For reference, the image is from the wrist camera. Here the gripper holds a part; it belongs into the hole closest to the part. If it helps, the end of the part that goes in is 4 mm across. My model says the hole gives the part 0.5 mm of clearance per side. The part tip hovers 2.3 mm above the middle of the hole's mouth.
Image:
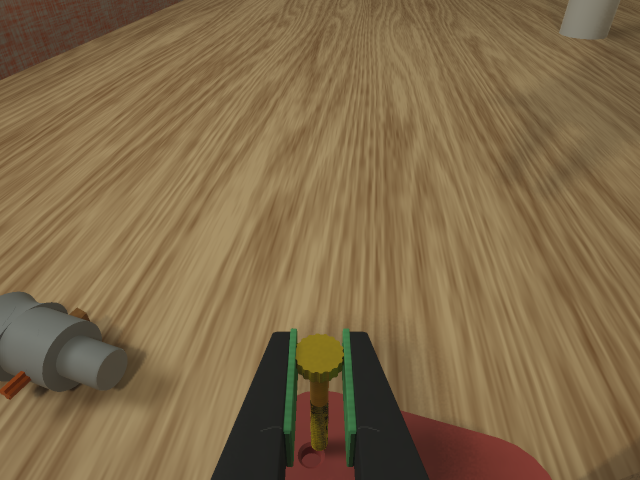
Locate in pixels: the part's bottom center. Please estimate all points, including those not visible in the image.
(319, 443)
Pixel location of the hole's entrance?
(311, 455)
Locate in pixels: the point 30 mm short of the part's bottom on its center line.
(319, 360)
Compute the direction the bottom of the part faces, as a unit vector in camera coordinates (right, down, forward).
[0.00, 0.81, 0.59]
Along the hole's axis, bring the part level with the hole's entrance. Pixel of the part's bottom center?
(319, 448)
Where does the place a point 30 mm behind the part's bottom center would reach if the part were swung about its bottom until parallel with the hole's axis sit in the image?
(319, 360)
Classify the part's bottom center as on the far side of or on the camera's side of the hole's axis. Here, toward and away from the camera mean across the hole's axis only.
Far side
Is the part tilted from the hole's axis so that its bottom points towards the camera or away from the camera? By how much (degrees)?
0°
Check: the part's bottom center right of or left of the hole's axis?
Right
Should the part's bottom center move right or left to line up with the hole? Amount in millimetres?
Left, 1.9 mm
